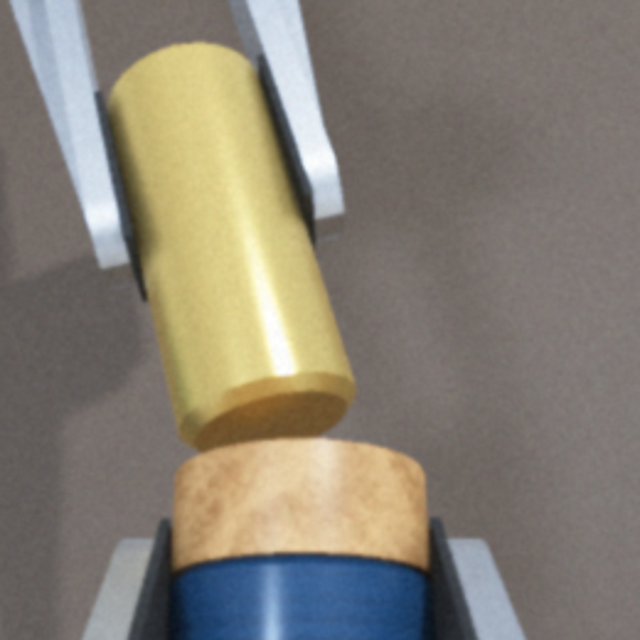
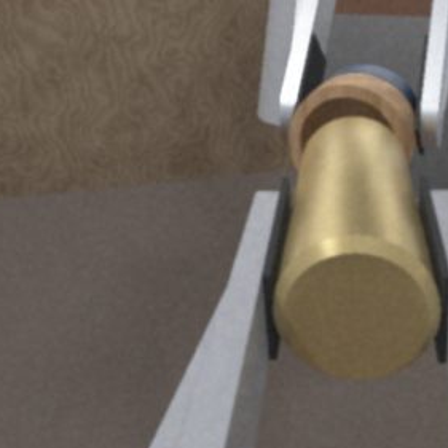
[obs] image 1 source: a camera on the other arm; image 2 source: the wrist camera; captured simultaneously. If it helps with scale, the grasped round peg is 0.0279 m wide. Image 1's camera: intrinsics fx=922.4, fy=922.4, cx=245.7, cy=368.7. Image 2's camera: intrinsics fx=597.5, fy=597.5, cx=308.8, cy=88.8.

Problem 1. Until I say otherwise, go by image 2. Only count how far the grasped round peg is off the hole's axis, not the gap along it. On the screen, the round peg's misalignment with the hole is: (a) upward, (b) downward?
(b) downward
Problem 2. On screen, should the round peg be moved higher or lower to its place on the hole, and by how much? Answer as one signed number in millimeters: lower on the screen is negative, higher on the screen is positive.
+2 mm
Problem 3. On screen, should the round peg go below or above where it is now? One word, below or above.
above
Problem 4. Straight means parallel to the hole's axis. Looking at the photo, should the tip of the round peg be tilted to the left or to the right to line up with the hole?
To the right.
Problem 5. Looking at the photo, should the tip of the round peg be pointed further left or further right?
It should be pointed further right.
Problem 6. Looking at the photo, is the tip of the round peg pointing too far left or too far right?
It's pointing too far left.
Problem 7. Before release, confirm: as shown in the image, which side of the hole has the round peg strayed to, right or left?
Right
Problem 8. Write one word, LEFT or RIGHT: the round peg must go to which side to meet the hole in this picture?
LEFT
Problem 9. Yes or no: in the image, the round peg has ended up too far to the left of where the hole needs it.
No
